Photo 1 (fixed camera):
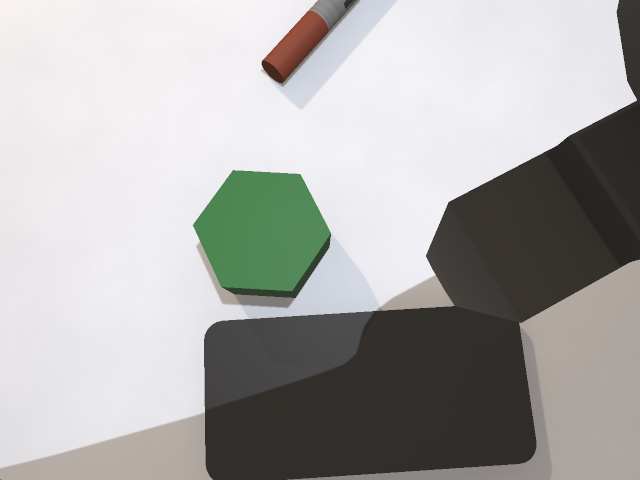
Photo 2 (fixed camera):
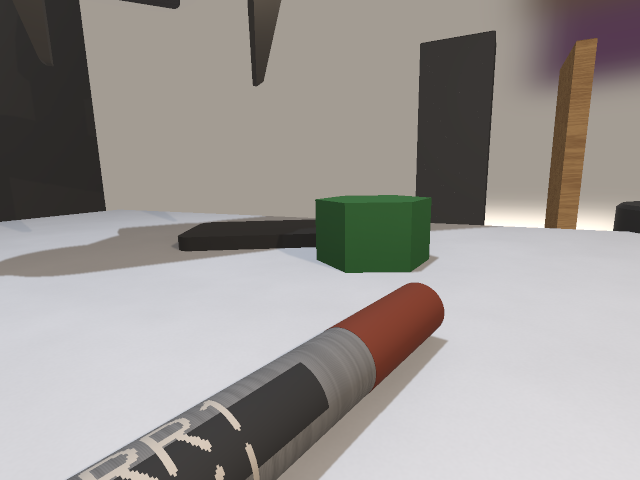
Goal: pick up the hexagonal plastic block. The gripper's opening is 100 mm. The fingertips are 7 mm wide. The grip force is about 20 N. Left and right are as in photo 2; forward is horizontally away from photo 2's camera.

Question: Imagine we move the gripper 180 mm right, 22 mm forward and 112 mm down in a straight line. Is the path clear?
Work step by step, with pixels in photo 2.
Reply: Path of the gripper's tip: [165, 76] to [468, 261]
Height above the table: 103 mm to -10 mm
After 150 mm, a finger hits the hexagonal plastic block at [322, 200].
Answer: No.
